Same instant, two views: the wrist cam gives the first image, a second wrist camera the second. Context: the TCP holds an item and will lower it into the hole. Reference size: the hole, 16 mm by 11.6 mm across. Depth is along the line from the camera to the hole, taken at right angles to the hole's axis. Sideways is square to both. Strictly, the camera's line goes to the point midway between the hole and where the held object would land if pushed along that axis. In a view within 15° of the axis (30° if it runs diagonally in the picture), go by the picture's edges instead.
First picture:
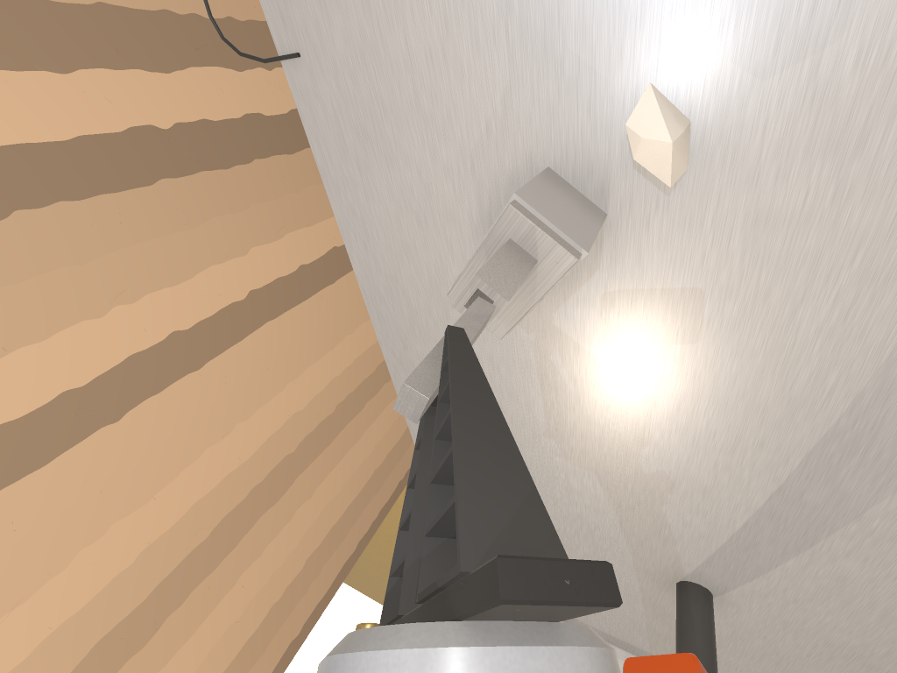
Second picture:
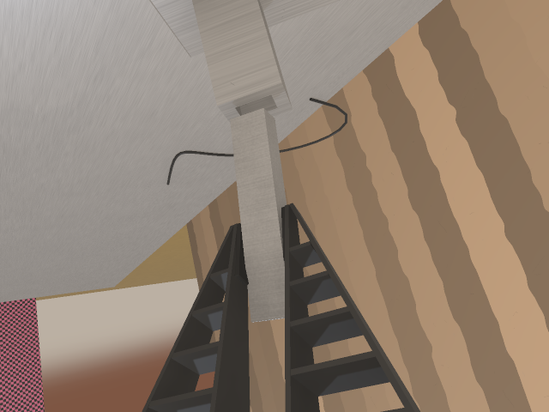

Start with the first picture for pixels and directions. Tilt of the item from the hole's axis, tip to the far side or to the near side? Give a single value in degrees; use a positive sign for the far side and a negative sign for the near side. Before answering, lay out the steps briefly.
If it were straight, the item would be seen about 39° from end-on
It's seen about 32° from end-on
Its tail end leans 39 - 32 = 7° to the near side, so its tip points to the far side
=> +7
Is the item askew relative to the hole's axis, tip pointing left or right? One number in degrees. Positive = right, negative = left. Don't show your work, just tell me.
0
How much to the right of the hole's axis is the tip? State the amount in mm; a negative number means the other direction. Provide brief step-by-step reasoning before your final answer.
Tip at (481, 312), hole at (478, 304)
Gap along the axis ≈ 6.7 mm
Pushed straight in, it lands at (486, 306)
Its miss has a component of 7.6 px right
Scale that way ≈ 1.81 px/mm
Offset = 7.6 / 1.81 = 4.2 mm
=> +4.2
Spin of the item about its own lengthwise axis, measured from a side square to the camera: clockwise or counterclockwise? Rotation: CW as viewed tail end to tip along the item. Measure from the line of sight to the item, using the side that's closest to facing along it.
counterclockwise
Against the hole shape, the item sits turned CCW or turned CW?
CCW
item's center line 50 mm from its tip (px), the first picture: (443, 361)
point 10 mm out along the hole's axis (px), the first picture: (471, 313)
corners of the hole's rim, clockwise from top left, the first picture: (477, 288), (494, 301), (479, 319), (463, 306)
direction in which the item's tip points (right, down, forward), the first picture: [0.38, -0.47, 0.80]
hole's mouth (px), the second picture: (256, 107)
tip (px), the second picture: (252, 119)
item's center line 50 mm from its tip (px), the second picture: (267, 238)
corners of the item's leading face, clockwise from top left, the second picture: (229, 119), (263, 107), (274, 118), (242, 129)
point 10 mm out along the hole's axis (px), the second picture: (262, 128)
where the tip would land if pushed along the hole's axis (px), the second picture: (249, 104)
